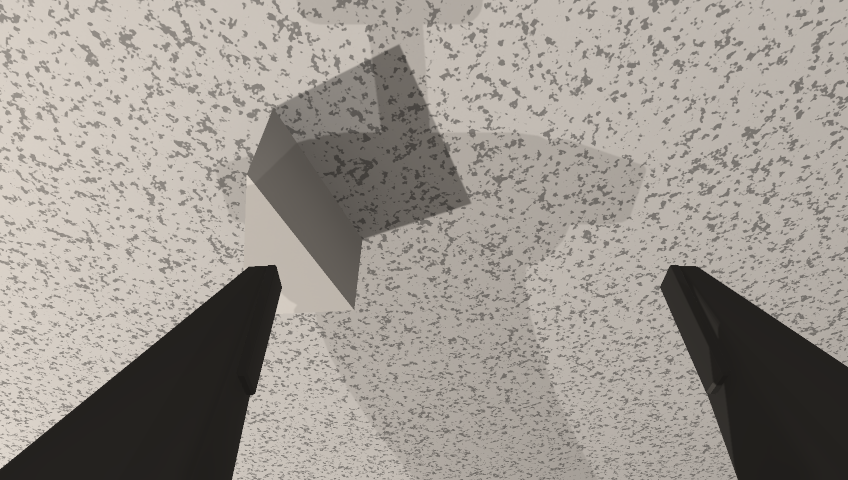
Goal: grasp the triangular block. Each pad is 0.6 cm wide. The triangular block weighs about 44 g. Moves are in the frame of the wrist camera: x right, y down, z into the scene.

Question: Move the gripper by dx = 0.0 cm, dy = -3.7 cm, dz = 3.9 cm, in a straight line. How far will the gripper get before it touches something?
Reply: All the way

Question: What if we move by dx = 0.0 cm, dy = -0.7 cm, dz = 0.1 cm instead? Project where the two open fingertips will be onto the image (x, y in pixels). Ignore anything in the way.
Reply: (281, 240) and (661, 240)

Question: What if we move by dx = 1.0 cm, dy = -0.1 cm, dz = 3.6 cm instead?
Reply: (357, 262) and (642, 262)

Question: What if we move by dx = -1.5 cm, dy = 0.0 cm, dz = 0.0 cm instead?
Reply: (201, 275) and (585, 275)

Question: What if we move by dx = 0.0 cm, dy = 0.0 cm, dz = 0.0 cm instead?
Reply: (280, 275) and (664, 275)

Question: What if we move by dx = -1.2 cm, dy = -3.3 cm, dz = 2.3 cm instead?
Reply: (255, 130) and (568, 131)

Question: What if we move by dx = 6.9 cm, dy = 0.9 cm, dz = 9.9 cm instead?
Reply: (533, 280) and (728, 280)

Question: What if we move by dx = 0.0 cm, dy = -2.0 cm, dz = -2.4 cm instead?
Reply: (236, 153) and (735, 154)

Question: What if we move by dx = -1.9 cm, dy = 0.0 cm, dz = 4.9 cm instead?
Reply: (260, 263) and (521, 263)
